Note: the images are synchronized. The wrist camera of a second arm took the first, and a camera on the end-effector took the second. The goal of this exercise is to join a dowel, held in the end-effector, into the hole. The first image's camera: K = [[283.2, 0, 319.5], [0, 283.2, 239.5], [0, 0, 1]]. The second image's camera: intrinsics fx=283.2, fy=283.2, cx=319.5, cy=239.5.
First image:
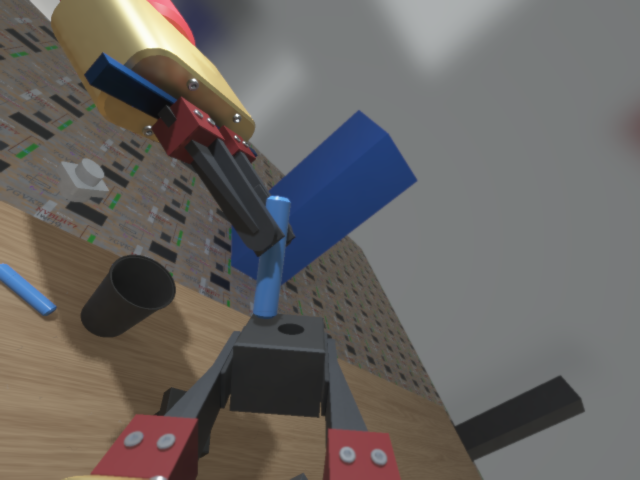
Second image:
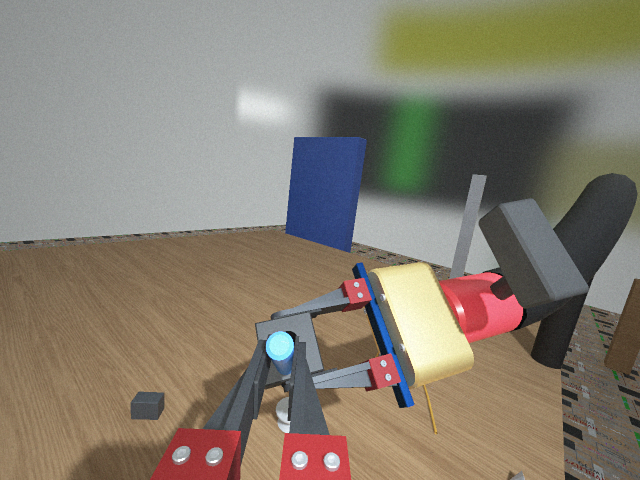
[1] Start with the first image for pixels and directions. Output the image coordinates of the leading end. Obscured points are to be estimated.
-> x=264, y=316
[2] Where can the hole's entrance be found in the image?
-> x=291, y=328
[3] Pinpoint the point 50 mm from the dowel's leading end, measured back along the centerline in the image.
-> x=278, y=207
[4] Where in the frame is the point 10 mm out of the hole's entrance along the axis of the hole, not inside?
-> x=292, y=307
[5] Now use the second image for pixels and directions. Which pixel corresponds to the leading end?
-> x=286, y=364
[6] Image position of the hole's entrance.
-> x=288, y=341
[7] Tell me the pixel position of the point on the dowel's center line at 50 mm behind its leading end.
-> x=280, y=346
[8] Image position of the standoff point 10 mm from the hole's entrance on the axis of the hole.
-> x=289, y=337
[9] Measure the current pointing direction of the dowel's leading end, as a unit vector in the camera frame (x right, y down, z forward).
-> [-0.05, 0.52, 0.85]
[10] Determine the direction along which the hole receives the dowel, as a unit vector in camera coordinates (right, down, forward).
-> [-0.15, 0.51, 0.85]
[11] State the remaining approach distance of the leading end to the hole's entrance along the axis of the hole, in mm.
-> 3.2 mm
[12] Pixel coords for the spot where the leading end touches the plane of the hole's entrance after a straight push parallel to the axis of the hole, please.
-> x=285, y=365
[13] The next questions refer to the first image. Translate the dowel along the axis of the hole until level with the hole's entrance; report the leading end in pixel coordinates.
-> x=264, y=322
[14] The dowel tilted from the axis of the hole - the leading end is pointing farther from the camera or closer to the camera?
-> Closer
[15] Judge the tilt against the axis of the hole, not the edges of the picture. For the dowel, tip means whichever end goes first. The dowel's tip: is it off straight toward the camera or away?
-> Toward, by 5°.
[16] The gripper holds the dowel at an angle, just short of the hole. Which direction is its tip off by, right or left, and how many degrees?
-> Left, 3 degrees
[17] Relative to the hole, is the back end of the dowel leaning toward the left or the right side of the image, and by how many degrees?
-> Toward the right side, 3 degrees
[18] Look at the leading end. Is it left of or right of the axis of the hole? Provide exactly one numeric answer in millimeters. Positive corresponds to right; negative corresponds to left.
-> -12.1
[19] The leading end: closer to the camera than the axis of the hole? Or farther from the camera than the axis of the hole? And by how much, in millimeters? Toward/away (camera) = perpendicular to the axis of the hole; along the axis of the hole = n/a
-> Farther, 5.4 mm
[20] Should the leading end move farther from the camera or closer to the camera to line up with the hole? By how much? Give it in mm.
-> Closer, 5.4 mm
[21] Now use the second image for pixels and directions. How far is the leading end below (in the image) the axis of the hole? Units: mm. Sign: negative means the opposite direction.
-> 13.3
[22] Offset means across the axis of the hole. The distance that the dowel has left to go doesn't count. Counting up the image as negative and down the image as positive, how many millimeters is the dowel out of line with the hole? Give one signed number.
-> +13.3 mm
